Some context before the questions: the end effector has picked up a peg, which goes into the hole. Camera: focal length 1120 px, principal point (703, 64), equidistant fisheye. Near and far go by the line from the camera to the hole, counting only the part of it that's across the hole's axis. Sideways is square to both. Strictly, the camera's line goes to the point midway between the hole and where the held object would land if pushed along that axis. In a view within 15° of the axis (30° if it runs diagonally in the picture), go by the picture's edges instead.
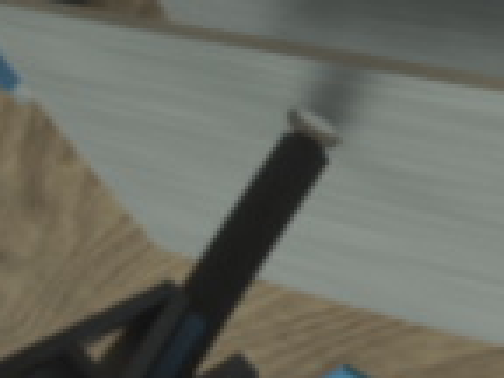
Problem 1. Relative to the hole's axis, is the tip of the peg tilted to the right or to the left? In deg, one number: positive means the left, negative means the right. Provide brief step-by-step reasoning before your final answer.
Tip at (308, 145)
30 mm back along its center line: (174, 352)
If it were straight, that would be at (189, 363)
The difference has a component of 18.5 px to the left
At about 9.26 px/mm, that's 18.5 / 9.26 = 2.0 mm
Its rear end leans asin(2.0 / 30) = 4° that way, so its tip points to the right
So: -4
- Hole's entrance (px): (313, 128)
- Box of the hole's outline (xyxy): [288, 110, 339, 146]
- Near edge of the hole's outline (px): (319, 117)
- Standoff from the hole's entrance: 1.5 mm
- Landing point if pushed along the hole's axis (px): (313, 135)
